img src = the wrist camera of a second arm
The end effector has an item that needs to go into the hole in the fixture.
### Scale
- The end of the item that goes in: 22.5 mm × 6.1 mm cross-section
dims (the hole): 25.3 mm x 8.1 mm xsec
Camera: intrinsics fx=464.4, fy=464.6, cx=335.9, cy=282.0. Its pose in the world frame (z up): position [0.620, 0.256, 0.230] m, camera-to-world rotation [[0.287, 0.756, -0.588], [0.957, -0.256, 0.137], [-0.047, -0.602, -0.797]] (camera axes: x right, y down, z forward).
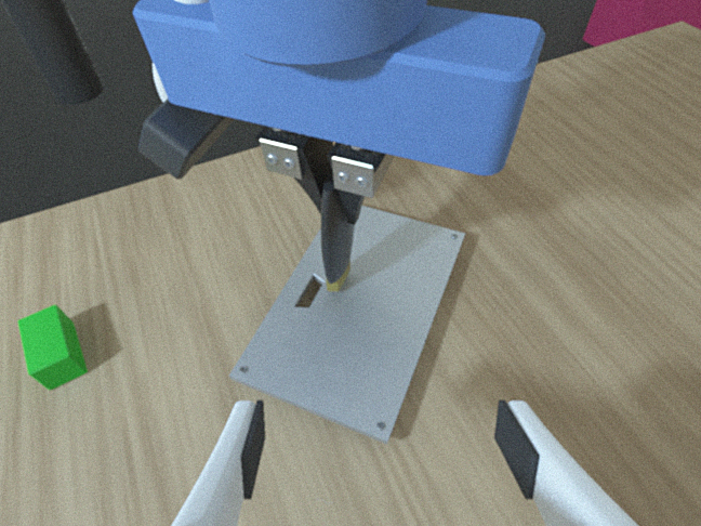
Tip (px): (339,281)
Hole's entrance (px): (310,292)
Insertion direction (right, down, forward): [0.05, 0.60, 0.80]
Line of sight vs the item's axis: 41°
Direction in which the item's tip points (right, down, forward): [0.02, 0.66, 0.76]
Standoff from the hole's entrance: 1.4 mm
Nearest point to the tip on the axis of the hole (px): (310,290)
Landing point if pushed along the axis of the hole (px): (339,282)
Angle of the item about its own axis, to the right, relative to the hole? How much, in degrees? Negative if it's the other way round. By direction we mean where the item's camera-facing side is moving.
0
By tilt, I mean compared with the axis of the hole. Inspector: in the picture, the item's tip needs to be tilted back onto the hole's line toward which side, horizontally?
Right
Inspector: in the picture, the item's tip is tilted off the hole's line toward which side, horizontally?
Left
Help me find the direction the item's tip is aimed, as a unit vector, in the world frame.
[0.06, -0.05, -1.00]
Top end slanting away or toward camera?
away
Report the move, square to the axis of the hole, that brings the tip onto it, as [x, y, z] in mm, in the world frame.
[0.9, -18.1, 0.0]
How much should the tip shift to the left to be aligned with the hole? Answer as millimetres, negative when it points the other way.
17.7
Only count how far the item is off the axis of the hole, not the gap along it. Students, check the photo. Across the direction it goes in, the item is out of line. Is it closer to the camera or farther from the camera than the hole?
Farther
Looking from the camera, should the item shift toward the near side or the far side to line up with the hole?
Near side
